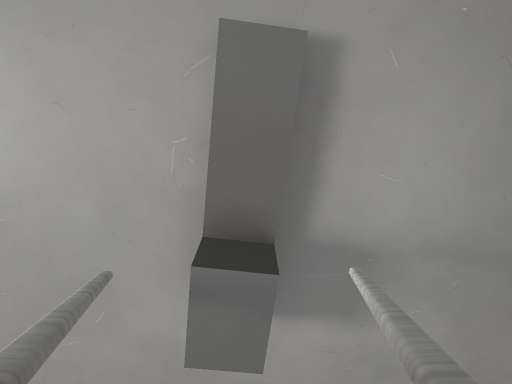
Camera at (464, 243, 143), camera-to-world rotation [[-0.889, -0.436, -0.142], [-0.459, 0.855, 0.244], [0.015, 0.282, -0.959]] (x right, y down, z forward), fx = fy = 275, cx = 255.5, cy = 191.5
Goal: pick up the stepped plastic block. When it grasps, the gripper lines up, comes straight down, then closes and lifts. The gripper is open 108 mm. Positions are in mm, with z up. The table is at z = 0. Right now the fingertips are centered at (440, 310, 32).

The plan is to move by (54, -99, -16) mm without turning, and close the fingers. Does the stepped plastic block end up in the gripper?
No
